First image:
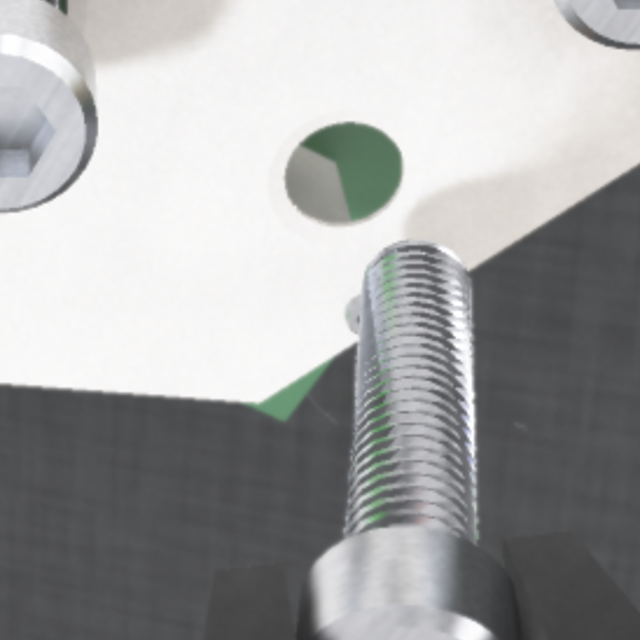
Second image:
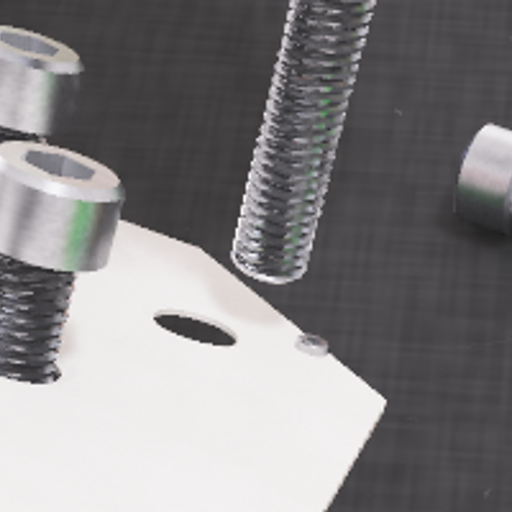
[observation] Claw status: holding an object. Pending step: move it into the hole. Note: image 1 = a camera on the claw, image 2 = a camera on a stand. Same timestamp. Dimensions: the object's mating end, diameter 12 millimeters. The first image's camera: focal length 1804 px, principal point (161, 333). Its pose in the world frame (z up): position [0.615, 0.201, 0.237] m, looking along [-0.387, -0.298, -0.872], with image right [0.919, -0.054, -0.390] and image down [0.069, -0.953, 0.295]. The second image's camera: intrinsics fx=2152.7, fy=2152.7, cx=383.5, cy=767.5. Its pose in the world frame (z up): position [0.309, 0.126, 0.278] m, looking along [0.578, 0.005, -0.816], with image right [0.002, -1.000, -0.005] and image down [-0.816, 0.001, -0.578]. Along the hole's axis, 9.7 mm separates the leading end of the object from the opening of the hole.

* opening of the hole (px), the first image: (345, 179)
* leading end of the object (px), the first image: (416, 283)
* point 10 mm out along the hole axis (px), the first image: (358, 226)
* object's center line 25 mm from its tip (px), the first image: (413, 414)
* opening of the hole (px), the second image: (197, 322)
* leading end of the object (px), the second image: (267, 265)
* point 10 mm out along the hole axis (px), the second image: (214, 260)
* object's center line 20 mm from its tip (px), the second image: (296, 146)
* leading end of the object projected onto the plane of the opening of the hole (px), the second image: (250, 323)
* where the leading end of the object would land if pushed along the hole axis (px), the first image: (402, 237)
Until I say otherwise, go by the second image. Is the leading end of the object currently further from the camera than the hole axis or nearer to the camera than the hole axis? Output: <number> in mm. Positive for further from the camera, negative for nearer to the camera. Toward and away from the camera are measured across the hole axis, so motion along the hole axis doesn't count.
6.8
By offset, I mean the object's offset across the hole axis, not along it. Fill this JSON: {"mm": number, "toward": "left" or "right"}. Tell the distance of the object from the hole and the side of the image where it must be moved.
{"mm": 7.9, "toward": "left"}
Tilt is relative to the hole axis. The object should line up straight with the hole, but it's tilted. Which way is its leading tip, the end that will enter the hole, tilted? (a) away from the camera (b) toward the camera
a
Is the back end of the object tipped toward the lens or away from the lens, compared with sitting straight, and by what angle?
Toward the lens, 10°
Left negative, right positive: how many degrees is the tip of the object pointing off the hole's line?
2°
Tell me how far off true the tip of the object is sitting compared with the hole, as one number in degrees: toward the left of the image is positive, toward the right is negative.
-2°
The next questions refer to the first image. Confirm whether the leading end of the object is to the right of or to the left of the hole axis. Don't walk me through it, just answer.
right
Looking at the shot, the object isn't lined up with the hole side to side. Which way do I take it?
Left
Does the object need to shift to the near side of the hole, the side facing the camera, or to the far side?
near
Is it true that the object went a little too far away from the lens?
Yes
